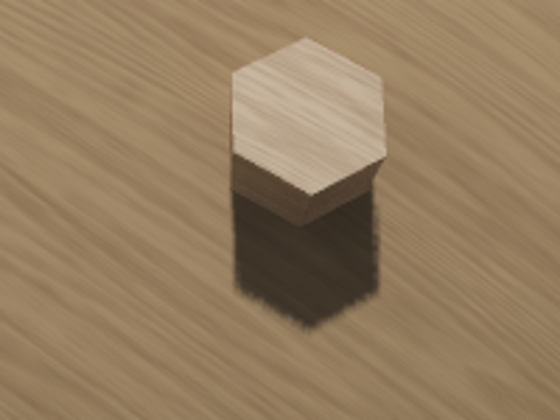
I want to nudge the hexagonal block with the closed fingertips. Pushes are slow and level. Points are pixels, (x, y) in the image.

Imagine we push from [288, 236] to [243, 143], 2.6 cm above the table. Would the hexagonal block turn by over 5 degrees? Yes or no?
Yes
